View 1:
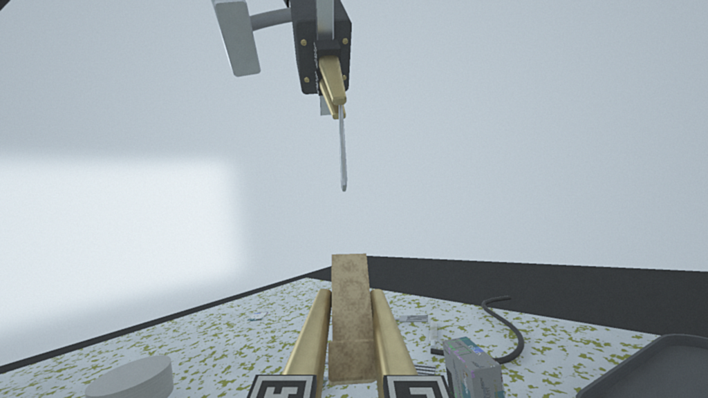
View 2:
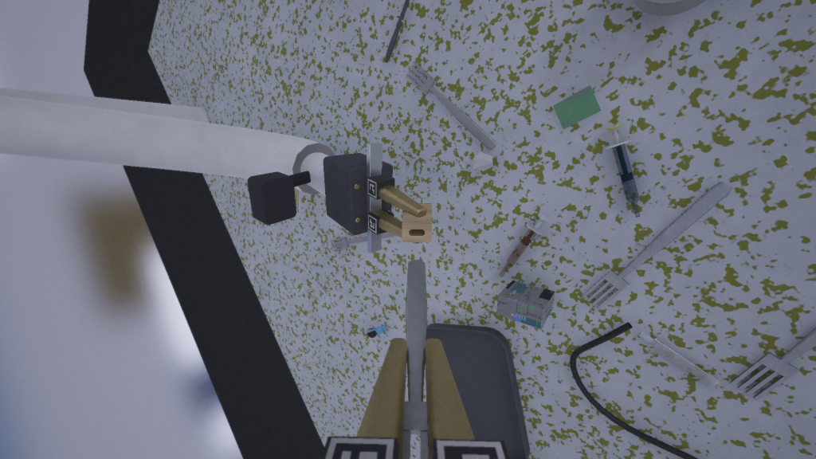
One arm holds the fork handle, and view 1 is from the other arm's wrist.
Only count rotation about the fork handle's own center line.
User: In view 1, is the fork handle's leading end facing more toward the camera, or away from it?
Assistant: toward
